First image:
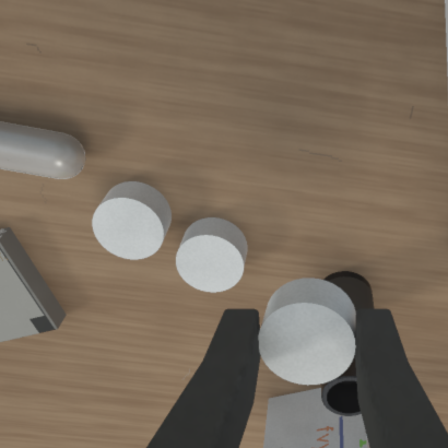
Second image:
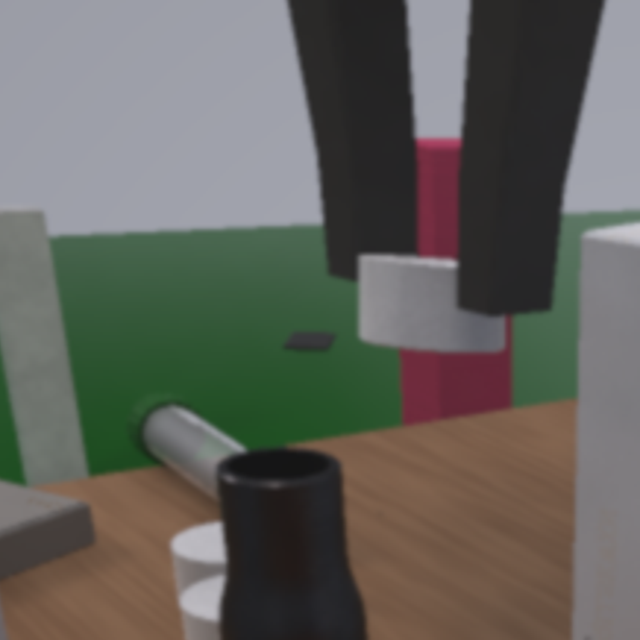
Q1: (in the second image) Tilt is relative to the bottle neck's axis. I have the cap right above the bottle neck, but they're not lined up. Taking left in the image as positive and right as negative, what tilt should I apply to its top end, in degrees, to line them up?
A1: 3°
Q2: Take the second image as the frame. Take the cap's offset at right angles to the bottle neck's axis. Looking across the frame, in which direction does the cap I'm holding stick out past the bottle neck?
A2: To the right.
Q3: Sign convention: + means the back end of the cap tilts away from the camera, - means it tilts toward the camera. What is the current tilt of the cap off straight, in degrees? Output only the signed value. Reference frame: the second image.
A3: +7
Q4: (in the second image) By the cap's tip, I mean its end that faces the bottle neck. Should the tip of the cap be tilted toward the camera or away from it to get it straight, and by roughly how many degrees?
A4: Away from the camera, 7°
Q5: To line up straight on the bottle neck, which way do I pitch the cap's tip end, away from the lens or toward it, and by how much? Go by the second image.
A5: Away from the lens, 7°
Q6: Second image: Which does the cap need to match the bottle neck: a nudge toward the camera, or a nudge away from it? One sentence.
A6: It needs a nudge toward the camera.
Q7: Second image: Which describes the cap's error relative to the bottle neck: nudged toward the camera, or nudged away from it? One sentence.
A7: It's nudged away from the camera.
